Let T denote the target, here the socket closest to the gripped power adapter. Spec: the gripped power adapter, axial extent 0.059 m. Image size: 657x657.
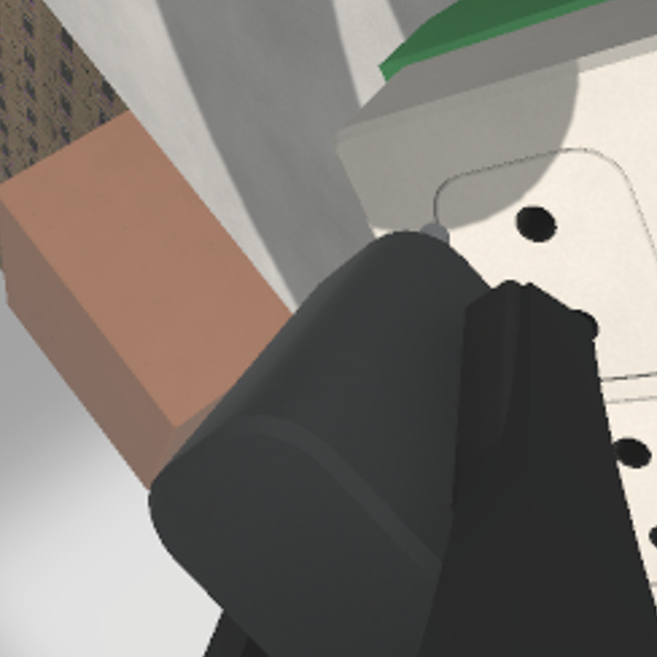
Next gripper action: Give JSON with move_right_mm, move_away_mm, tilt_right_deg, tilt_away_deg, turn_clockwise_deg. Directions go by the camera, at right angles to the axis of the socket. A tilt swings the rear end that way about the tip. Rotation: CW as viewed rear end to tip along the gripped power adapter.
{"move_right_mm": 8.5, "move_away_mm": 9.7, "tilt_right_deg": -1, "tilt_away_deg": 5, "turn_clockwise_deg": 21}
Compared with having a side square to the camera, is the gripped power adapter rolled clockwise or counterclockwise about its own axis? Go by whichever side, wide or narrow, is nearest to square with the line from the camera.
clockwise
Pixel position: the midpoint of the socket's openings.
[557, 276]
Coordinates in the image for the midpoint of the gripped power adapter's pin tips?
[482, 286]
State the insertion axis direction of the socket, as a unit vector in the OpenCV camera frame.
[0.43, -0.52, 0.74]
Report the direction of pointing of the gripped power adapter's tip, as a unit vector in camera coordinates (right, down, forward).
[0.38, -0.46, 0.80]
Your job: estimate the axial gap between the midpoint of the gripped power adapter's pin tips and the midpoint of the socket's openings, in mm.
23.9
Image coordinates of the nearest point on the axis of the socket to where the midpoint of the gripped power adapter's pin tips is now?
[508, 364]
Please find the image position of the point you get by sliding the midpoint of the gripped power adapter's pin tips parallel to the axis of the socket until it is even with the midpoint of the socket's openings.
[535, 203]
